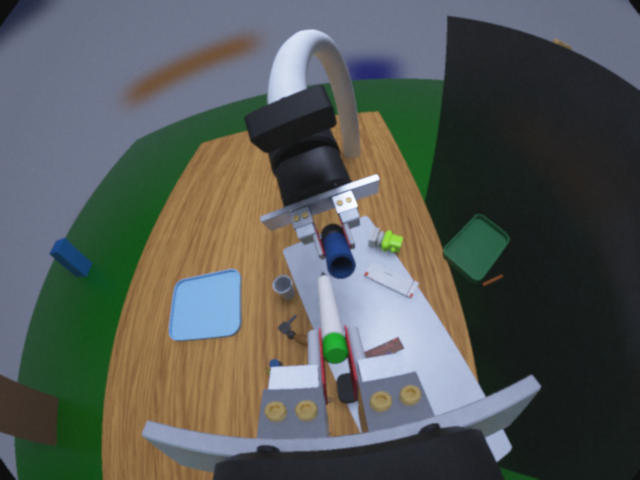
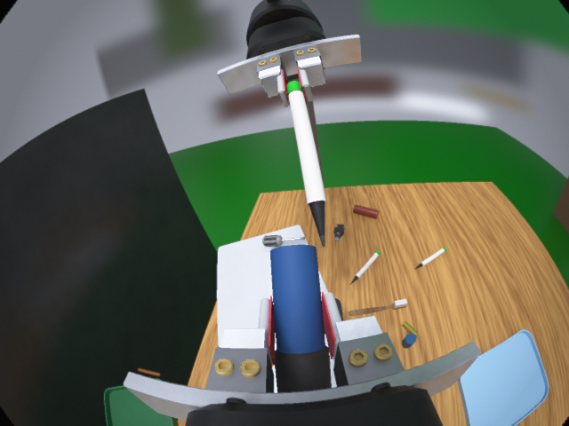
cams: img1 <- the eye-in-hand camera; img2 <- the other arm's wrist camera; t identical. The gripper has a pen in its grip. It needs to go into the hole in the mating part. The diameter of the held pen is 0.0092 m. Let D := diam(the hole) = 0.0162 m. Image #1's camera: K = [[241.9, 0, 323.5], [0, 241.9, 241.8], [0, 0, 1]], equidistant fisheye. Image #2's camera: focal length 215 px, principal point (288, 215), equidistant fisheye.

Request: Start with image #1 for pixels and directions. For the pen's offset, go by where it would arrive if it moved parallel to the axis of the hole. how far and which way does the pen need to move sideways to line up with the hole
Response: 14.2 mm right
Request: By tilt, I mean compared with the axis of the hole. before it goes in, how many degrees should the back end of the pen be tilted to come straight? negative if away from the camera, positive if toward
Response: -11°
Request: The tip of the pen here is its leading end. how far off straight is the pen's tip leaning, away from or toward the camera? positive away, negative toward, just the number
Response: +11°
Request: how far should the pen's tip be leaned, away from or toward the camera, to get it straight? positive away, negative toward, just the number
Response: -11°
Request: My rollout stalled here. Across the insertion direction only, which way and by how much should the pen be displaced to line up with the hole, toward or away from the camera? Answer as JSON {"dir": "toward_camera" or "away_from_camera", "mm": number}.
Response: {"dir": "toward_camera", "mm": 1.7}
